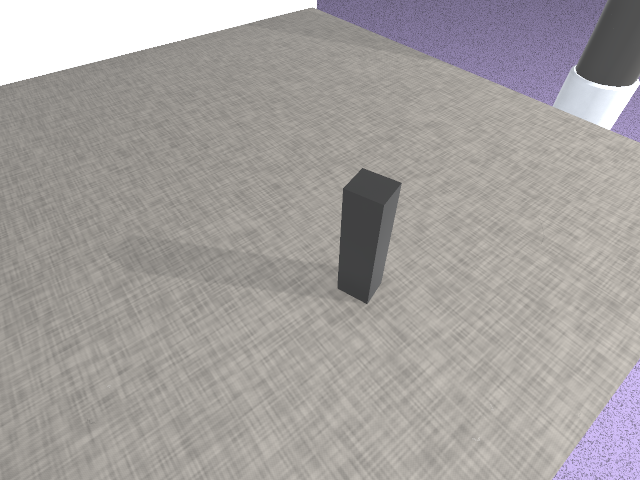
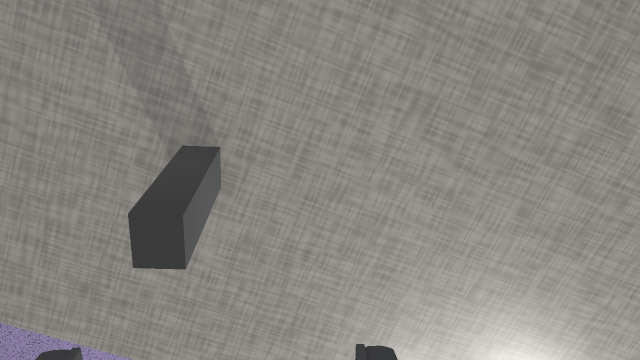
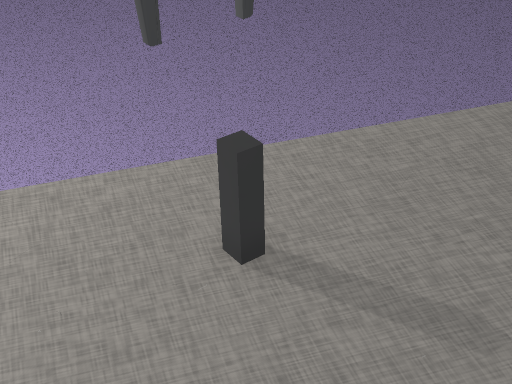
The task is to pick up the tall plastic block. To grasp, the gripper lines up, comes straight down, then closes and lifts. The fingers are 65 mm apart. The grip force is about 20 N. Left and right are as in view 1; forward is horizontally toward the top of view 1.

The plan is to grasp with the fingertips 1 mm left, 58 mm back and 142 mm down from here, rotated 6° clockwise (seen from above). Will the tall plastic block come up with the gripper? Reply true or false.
true
